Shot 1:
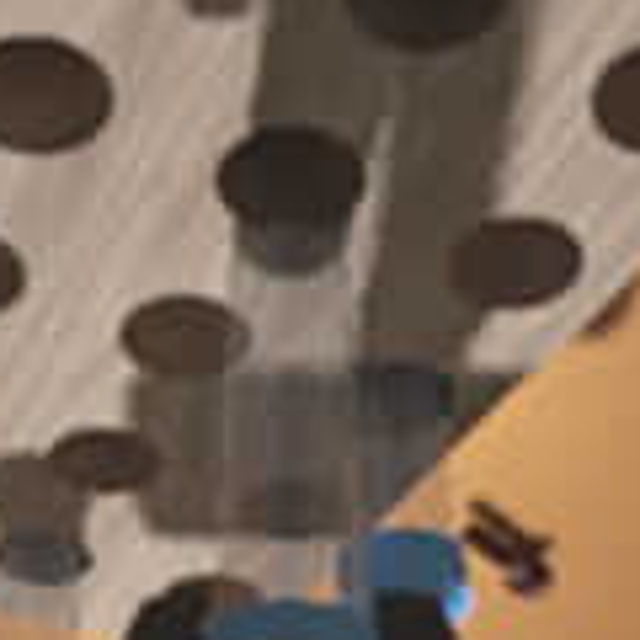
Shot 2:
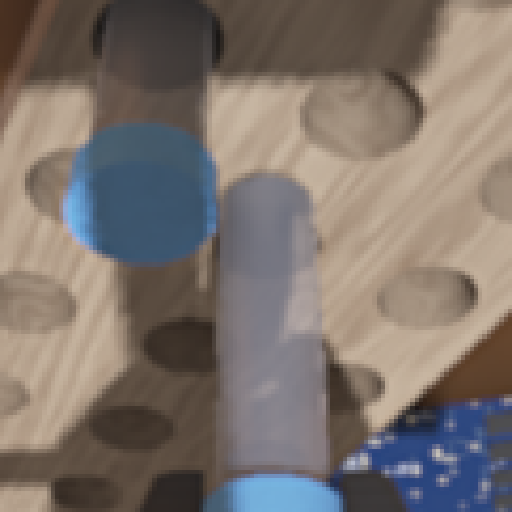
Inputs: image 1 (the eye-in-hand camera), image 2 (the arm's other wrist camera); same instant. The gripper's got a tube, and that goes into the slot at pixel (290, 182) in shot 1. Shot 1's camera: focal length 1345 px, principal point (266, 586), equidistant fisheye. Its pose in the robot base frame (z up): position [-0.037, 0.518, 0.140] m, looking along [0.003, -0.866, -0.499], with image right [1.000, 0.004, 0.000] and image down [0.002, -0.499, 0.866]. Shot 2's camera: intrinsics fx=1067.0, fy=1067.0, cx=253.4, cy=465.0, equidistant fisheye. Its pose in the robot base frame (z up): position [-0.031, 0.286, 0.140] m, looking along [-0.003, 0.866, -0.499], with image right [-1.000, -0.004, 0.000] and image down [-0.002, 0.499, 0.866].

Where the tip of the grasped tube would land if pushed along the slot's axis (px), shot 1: (288, 250)
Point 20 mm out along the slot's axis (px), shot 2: (266, 346)
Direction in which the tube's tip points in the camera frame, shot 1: [0.01, -0.86, 0.51]
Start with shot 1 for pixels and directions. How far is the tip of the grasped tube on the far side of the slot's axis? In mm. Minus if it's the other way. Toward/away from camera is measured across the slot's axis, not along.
11
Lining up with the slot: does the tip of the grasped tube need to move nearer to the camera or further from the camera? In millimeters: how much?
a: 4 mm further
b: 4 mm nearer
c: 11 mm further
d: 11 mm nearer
d
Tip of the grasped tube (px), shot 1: (288, 261)
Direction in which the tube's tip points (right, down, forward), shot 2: [-0.01, -0.87, 0.49]
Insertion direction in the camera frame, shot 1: [0.00, -0.87, 0.50]
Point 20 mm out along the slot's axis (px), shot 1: (293, 312)
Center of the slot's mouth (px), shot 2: (265, 245)
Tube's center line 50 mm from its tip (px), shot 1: (290, 631)
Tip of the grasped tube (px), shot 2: (267, 203)
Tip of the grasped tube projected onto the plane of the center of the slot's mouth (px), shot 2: (267, 195)
